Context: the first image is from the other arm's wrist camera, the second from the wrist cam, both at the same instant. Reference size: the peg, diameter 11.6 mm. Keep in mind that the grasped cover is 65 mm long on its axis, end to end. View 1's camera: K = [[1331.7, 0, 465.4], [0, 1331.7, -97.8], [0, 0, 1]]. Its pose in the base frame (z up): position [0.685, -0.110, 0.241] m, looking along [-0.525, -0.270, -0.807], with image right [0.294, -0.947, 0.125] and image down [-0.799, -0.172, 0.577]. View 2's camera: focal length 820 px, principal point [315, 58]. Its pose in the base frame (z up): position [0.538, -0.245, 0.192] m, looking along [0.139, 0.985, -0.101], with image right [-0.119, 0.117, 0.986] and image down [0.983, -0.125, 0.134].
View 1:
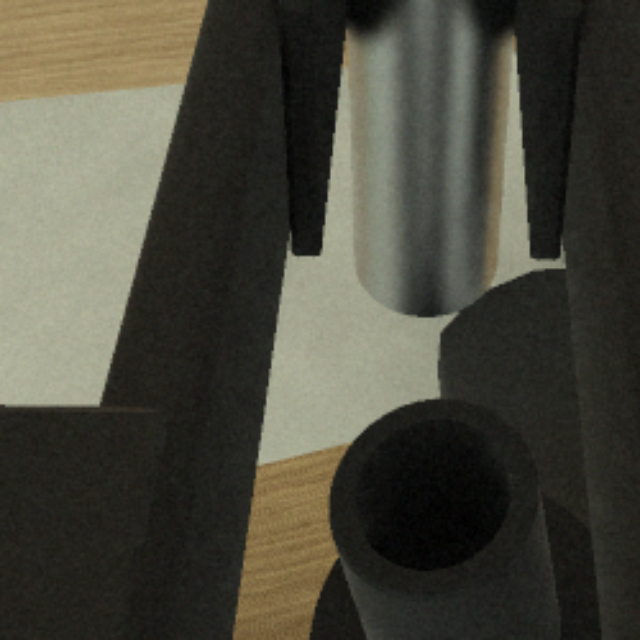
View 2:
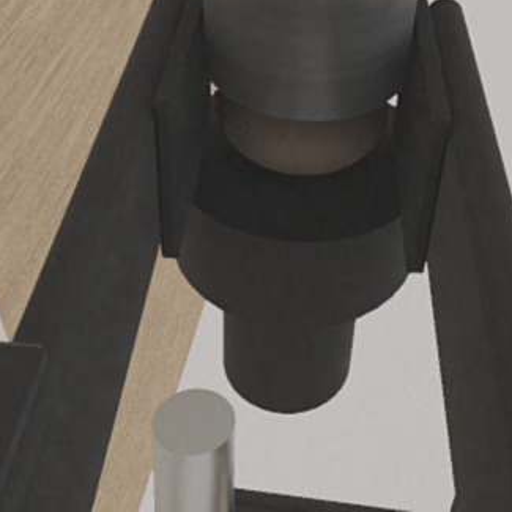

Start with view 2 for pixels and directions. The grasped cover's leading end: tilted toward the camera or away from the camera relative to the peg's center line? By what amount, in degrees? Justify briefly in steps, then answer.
If it were straight, the grasped cover would be seen about 46° from end-on
It's seen about 38° from end-on
Its back end leans 46 - 38 = 8° toward the camera, so its leading end points away from the camera
=> Away, 8 degrees

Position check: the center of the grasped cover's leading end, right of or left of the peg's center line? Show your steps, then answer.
Leading end at [286, 358], peg at [193, 420]
Gap along the axis ≈ 13.1 mm
Pushed straight on, it lands at [283, 431]
Its miss has a component of 89.5 px right
Scale that way ≈ 7.23 px/mm
Offset = 89.5 / 7.23 = 12.4 mm
=> Right

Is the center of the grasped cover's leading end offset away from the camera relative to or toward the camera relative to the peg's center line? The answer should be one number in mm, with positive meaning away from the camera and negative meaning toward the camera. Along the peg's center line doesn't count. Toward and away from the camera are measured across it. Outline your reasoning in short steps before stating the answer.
View 2: leading end at [286, 358], peg at [193, 420]
View 1: leading end at [432, 491], peg at [426, 256]
Let g be the gap along the axis, d the offset away from view 2's camera, and s the offset to the right in view 2
s ≈ 12.4 mm
In view 2 it looks 6.7 mm out along the axis: 0.68 g + 0.73 d - 0.05 s = 6.7
In view 1 it looks 0.9 mm across the axis (right is positive): -1.0 d - 0.1 s = 0.9
Solving: g = 13.1 mm, d = -2.1 mm
=> -2.1
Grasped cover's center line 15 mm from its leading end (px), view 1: [456, 585]
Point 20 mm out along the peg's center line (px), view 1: [423, 398]
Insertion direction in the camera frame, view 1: [0.03, -0.80, -0.60]
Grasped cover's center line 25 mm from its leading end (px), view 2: [295, 217]
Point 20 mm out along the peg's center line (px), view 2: [193, 306]
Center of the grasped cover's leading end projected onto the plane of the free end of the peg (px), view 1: [435, 396]

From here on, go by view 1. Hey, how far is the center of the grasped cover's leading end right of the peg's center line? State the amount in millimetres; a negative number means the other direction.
1.0

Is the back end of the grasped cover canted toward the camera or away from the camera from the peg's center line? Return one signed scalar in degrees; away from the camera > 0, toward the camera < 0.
-1

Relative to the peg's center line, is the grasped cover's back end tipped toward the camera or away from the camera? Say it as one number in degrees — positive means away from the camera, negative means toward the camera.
-1
